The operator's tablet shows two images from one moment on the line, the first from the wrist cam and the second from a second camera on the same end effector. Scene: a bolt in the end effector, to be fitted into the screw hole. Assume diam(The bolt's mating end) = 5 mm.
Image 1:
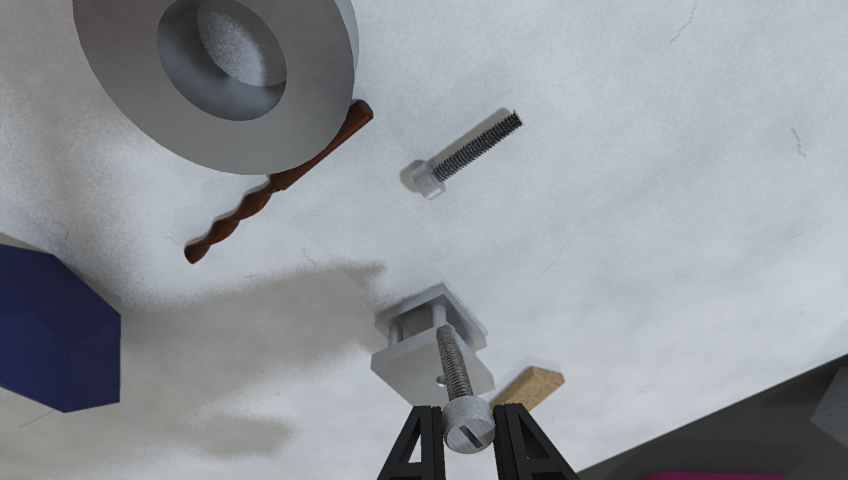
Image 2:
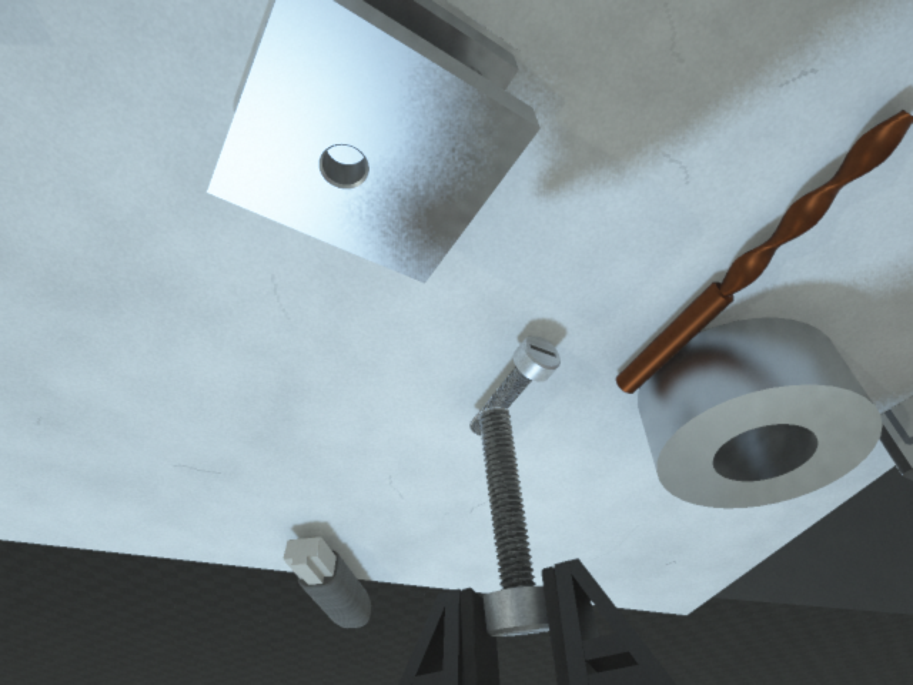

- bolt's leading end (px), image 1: (445, 332)
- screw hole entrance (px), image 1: (444, 380)
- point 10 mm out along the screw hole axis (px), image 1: (447, 408)
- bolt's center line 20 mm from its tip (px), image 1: (460, 392)
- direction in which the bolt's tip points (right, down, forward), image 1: [-0.10, -0.39, 0.91]
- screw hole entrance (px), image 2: (344, 167)
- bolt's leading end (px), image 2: (493, 413)
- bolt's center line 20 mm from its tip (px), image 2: (512, 547)
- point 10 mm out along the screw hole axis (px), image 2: (338, 212)
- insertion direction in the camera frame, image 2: [-0.07, -0.73, 0.68]
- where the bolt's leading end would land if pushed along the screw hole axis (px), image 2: (484, 345)
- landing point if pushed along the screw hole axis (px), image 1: (441, 291)
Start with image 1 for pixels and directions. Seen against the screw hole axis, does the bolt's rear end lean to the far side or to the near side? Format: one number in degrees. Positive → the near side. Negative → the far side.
+12
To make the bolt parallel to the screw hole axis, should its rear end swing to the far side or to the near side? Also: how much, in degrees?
12 degrees to the far side
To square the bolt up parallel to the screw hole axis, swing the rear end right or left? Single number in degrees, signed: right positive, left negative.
-5
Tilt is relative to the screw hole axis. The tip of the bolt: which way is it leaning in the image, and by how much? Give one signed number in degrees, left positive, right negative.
5°
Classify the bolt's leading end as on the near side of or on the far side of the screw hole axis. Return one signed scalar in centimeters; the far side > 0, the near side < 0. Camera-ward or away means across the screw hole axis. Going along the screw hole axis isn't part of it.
-3.9
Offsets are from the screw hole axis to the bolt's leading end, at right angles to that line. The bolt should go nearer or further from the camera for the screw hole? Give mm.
Further, 39 mm.
